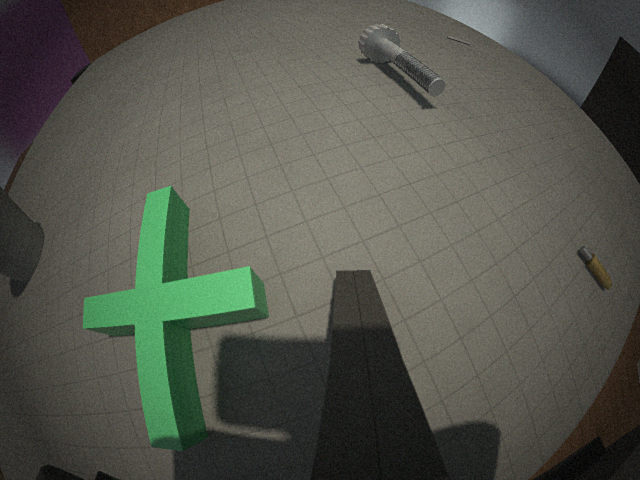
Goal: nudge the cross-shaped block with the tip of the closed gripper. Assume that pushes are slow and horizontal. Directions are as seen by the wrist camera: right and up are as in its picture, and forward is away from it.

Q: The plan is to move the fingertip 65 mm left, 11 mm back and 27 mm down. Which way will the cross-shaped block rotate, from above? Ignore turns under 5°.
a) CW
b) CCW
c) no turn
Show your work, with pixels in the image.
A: The push goes from (352, 277) to (190, 343).
In the image, it goes mostly left.
The center of mass is at (162, 309). Projected to the push's height, it's at (170, 312).
The push's line passes below the center of mass.
Pushing left, below the center of mass, turns it clockwise.
Answer: a
